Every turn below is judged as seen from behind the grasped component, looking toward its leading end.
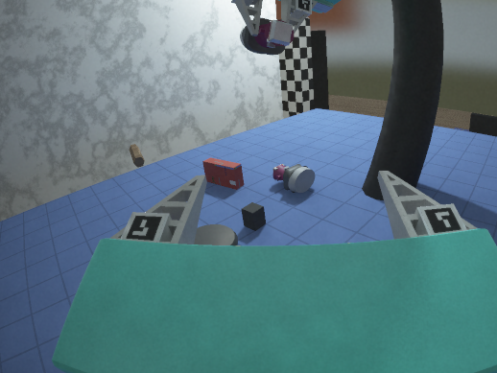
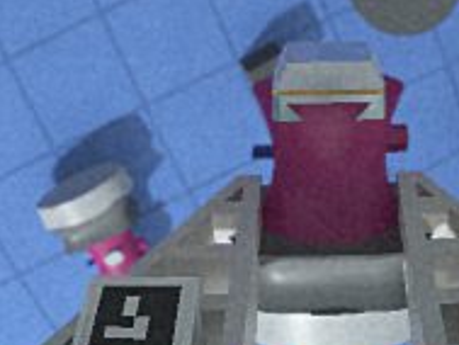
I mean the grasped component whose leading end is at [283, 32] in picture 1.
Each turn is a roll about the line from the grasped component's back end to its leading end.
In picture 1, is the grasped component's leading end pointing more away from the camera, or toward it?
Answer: toward

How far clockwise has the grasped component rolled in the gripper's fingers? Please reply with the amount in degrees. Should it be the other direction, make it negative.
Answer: 0.0
